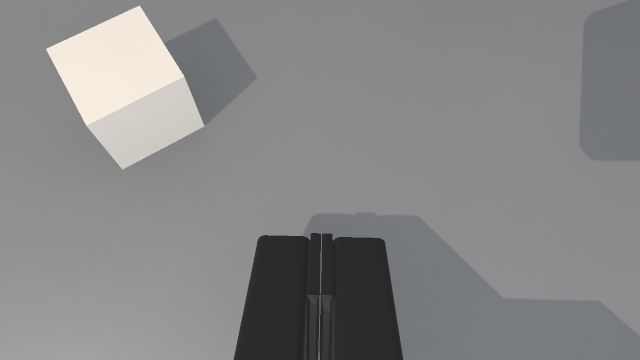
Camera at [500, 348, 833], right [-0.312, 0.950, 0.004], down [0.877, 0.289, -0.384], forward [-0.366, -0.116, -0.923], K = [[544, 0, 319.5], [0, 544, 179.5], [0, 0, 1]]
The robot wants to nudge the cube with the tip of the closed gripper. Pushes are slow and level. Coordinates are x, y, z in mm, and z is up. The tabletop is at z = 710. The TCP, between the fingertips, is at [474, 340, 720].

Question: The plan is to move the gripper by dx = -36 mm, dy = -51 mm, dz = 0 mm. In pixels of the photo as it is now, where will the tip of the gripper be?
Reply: [167, 67]

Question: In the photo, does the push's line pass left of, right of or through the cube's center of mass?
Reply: Right of it

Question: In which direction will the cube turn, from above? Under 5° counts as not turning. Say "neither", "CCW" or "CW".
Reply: CCW

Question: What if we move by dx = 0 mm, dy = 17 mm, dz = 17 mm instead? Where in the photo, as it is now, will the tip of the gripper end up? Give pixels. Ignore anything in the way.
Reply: [413, 275]

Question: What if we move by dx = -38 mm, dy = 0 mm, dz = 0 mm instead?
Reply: [370, 118]
